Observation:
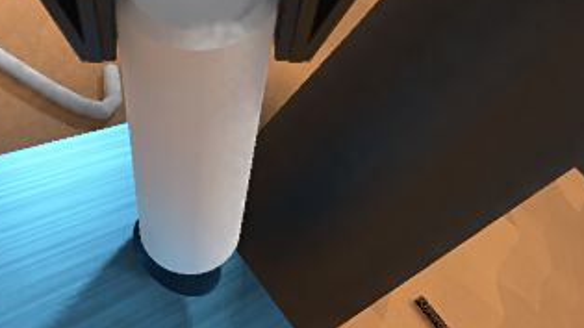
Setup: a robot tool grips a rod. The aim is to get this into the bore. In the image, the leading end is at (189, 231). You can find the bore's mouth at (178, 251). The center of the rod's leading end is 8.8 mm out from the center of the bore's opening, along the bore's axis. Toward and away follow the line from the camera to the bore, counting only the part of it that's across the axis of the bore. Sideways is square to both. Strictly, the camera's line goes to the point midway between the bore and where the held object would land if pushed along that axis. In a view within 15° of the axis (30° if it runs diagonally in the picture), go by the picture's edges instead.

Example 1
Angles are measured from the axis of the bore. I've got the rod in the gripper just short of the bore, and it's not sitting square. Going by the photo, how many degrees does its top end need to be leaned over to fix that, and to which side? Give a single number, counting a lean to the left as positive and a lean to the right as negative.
-17°
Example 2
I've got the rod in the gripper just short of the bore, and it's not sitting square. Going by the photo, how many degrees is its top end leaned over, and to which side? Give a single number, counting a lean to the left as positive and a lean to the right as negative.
17°
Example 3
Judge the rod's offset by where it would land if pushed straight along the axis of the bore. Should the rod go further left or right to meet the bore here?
right
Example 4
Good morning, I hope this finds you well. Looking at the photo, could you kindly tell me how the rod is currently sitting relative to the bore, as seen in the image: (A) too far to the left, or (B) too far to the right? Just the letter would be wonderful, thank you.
A
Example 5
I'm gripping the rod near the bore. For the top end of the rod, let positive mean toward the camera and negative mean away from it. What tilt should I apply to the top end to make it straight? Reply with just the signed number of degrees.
-29
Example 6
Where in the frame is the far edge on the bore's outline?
(201, 227)
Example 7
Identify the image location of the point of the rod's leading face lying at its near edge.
(167, 264)
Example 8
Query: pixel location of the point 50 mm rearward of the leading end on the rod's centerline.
(192, 125)
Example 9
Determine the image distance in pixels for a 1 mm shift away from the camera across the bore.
2.4
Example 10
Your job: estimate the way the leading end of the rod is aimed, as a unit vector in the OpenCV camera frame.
[0.00, 0.40, 0.92]
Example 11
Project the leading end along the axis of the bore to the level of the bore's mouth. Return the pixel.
(173, 248)
